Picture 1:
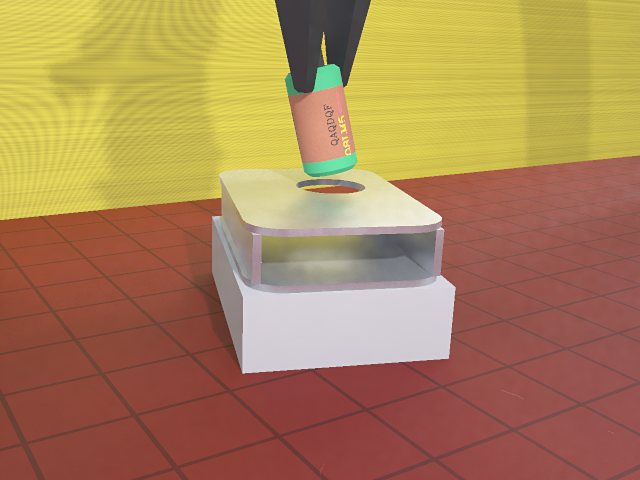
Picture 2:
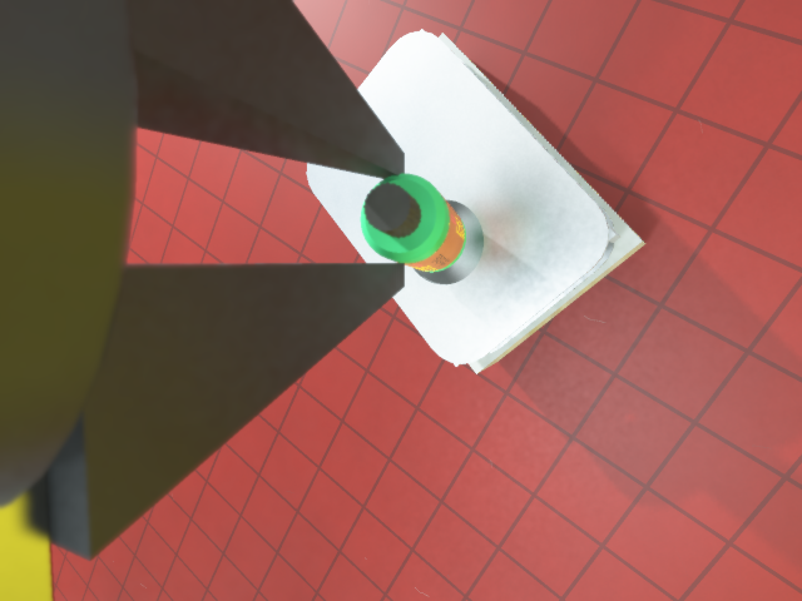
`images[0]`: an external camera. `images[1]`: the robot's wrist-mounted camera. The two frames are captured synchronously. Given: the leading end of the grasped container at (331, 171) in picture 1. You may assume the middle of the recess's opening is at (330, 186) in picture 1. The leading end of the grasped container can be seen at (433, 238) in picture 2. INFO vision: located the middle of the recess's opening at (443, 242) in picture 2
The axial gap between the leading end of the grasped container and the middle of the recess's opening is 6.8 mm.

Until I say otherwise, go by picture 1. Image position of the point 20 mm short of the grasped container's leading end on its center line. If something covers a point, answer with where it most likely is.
(322, 124)
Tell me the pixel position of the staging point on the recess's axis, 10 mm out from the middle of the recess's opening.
(331, 163)
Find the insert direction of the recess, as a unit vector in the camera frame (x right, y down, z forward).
[-0.04, 0.96, 0.28]
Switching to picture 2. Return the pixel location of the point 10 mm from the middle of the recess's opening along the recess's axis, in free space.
(431, 241)
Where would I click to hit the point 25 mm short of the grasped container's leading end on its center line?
(416, 227)
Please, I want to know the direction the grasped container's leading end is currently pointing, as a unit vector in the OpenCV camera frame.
[0.26, 0.02, 0.97]
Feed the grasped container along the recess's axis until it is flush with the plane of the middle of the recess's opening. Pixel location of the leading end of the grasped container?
(441, 239)
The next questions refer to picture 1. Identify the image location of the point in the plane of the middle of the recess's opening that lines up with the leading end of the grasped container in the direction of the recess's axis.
(331, 186)
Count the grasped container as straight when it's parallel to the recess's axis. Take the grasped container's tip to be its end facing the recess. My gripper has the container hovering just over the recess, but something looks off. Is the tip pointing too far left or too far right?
Too far right.
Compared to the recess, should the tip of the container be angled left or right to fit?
Left.
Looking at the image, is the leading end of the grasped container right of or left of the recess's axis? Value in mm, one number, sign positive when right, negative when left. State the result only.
0.2
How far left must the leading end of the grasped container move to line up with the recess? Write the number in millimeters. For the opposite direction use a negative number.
0.2
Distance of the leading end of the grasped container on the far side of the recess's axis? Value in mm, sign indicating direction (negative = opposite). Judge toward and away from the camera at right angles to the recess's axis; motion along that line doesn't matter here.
-1.3
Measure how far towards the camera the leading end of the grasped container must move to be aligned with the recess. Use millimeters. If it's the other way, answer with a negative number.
-1.3
